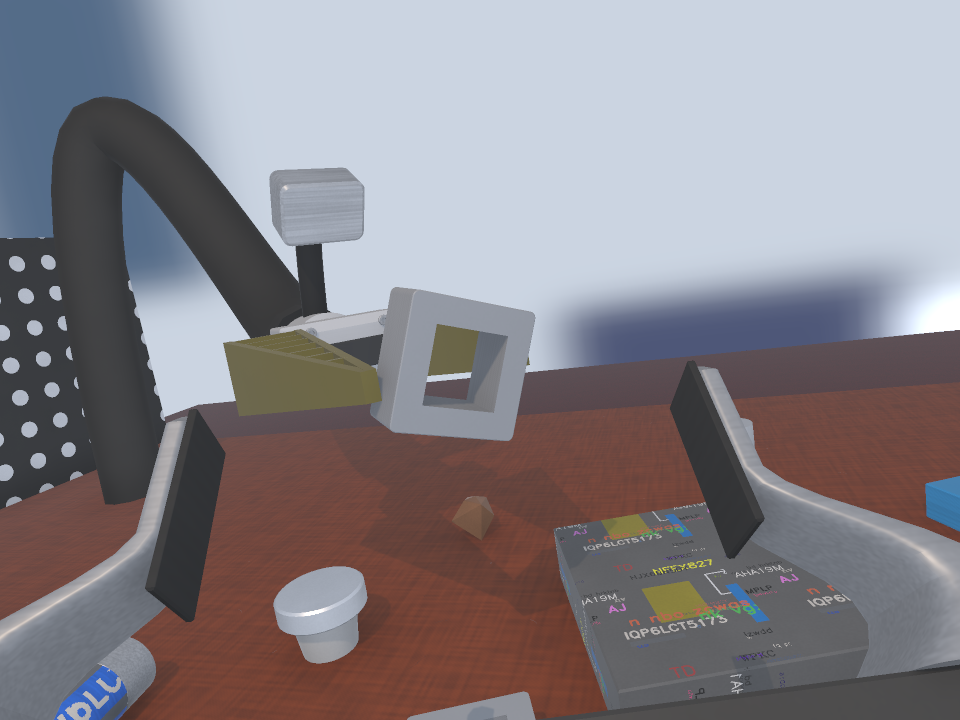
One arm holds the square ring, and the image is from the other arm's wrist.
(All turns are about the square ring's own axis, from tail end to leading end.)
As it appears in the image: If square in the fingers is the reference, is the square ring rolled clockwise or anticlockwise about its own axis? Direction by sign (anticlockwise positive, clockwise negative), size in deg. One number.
-19
